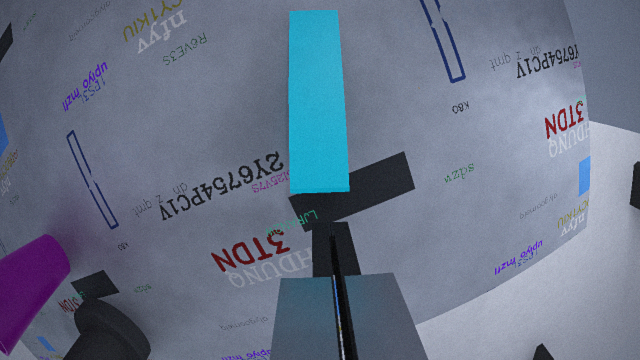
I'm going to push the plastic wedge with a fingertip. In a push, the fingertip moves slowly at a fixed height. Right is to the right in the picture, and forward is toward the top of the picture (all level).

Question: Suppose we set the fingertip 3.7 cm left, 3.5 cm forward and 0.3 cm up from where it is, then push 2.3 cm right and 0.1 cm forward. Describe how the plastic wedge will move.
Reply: It slides, and turns counterclockwise by about 15° (seen from above).
